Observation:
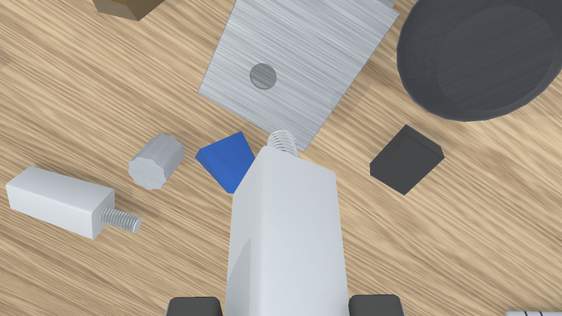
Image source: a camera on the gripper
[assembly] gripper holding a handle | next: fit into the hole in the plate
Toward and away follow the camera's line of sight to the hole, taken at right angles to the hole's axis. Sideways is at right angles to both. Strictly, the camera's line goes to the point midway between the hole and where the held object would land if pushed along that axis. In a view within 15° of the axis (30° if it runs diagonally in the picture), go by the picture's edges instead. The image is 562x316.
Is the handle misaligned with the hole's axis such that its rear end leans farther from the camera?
yes

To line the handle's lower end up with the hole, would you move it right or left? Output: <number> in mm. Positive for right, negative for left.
-15.9

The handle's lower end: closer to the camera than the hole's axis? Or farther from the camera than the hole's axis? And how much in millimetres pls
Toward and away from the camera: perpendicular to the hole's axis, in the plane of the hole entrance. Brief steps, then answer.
Tip at x=282, y=141, hole at x=263, y=76
Gap along the axis ≈ 26.5 mm
Pushed straight in, it lands at x=293, y=107
Its miss has a component of 14.4 px farther from the camera
Scale that way ≈ 2.38 px/mm
Offset = 14.4 / 2.38 = 6.1 mm
Answer: 6.1 mm farther

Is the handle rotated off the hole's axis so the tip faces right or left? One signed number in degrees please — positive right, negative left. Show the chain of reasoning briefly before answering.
Tip at x=282, y=141
50 mm back along its center line: x=284, y=274
If it were straight, that would be at x=242, y=253
The difference has a component of 48.3 px right
At about 4.4 px/mm, that's 48.3 / 4.4 = 11.0 mm
Its rear end leans asin(11.0 / 50) = 13° that way, so its tip points left
Answer: -13
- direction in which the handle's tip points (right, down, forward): [-0.01, -0.65, 0.76]
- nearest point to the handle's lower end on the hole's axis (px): x=245, y=105
